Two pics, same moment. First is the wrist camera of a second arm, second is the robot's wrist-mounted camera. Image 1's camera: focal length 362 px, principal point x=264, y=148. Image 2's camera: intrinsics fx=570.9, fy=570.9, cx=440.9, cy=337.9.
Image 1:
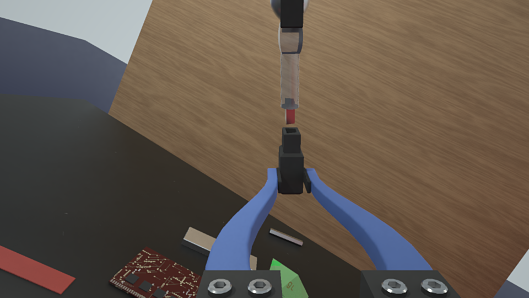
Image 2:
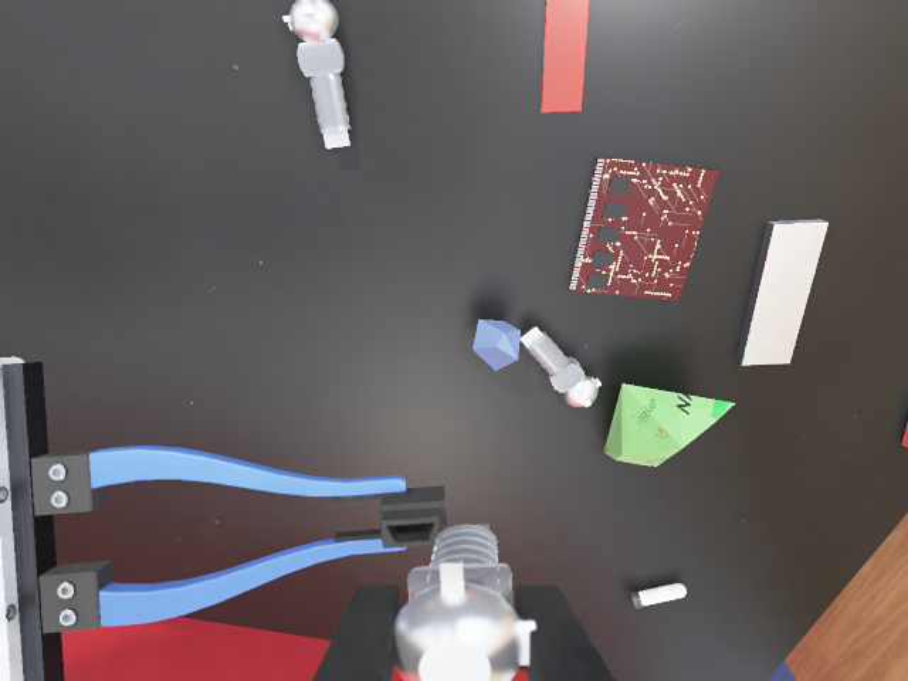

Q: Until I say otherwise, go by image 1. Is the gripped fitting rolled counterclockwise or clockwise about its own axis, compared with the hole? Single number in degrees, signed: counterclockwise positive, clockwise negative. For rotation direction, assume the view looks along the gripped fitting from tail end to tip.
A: 0
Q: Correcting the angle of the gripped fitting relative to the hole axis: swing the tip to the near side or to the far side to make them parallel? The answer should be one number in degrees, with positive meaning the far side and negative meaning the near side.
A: -4
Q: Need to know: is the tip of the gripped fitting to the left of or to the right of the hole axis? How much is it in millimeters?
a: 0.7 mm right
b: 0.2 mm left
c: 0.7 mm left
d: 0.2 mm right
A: c
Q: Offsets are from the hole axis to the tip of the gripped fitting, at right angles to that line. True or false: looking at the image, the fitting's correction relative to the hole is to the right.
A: True
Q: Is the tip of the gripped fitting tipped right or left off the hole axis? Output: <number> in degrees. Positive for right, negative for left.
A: +1
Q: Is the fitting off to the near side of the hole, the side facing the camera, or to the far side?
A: far
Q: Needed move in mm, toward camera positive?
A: 15.3 mm
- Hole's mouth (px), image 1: x=291, y=130
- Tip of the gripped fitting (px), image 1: x=289, y=121
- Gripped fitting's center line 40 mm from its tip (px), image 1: x=289, y=39
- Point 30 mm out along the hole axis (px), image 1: x=292, y=64
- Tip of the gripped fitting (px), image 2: x=466, y=532
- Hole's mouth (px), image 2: x=411, y=533
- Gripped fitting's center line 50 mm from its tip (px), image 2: x=459, y=619
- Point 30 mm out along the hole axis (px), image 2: x=404, y=579
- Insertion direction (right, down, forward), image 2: [0.00, 0.00, 1.00]
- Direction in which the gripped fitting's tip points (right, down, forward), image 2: [0.07, 0.02, 1.00]
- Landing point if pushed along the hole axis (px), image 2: x=466, y=530
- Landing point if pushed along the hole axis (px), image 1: x=289, y=124
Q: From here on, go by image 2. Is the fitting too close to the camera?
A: Yes.
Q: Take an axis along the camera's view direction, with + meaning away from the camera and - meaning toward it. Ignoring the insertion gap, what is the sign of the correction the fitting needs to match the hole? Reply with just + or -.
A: +
